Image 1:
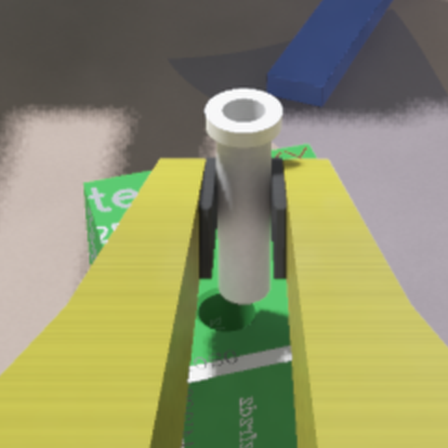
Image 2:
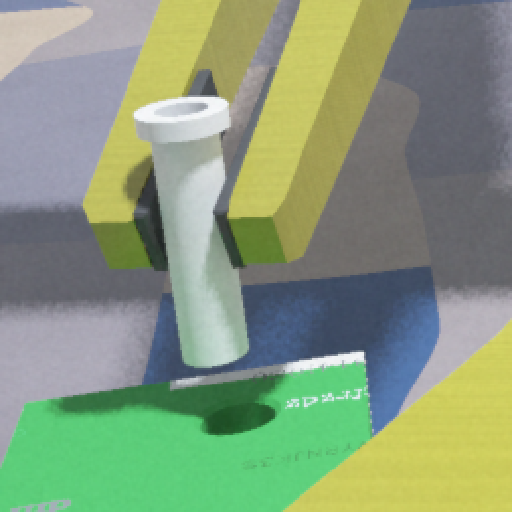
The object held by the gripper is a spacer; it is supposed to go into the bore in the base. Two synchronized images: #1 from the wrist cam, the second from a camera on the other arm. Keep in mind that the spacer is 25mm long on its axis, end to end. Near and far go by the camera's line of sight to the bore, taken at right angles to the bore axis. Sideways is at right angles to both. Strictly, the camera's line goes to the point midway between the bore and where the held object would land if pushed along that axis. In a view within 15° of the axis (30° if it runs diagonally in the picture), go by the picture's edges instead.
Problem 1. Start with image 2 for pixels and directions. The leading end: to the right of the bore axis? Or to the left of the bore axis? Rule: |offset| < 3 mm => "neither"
neither

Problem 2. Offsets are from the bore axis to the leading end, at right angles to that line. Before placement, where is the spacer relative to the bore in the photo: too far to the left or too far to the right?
It's too far to the left.

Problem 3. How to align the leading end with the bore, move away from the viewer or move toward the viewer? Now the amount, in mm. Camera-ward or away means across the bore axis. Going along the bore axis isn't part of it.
Toward, 3 mm

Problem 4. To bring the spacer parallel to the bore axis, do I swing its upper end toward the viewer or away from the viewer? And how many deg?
0 degrees
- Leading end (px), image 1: [244, 286]
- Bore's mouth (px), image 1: [226, 308]
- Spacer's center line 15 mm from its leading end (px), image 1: [244, 183]
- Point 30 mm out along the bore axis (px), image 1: [223, 101]
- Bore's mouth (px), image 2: [237, 415]
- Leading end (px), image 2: [216, 352]
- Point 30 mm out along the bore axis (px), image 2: [196, 120]
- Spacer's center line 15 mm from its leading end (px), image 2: [195, 208]
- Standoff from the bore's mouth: 6 mm
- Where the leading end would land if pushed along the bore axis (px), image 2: [223, 404]
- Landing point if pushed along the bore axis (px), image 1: [244, 322]

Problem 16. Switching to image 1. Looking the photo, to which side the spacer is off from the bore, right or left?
Right

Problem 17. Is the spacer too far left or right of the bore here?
right
